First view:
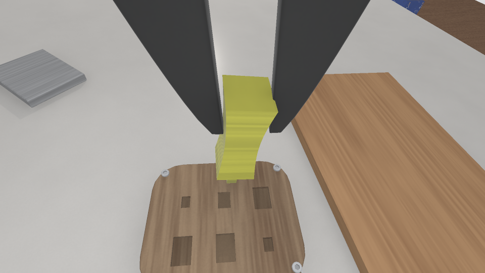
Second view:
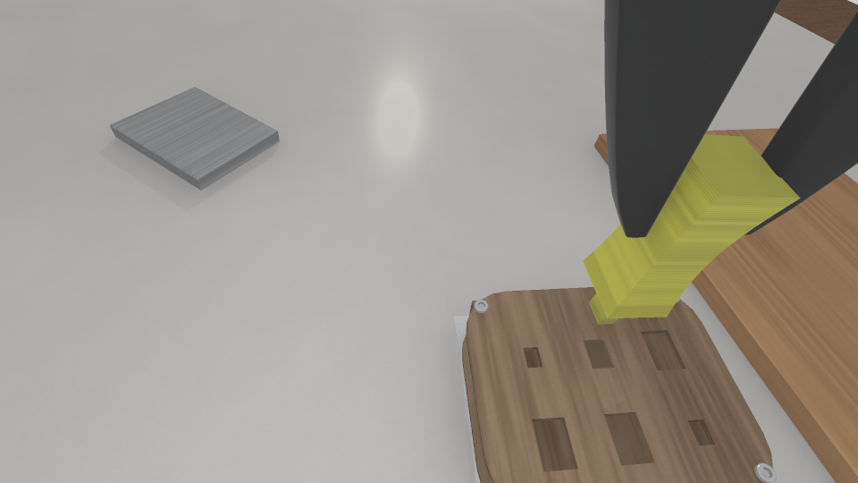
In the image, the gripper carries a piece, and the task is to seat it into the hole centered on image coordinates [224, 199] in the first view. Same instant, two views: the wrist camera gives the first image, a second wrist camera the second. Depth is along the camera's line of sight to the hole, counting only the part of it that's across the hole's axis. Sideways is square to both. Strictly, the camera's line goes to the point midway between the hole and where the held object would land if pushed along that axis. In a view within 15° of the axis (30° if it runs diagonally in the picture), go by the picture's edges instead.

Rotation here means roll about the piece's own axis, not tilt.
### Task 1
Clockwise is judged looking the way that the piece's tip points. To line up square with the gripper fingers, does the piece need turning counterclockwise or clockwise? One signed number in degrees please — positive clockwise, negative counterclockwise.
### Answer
6
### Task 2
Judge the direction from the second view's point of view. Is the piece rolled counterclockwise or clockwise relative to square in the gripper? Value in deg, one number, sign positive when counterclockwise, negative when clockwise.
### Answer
6
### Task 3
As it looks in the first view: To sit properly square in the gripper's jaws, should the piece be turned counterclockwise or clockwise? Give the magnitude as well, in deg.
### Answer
Clockwise, 6 degrees
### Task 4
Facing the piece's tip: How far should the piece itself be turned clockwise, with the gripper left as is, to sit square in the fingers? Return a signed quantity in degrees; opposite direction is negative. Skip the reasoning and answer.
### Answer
-6
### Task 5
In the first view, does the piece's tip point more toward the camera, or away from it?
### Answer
Away
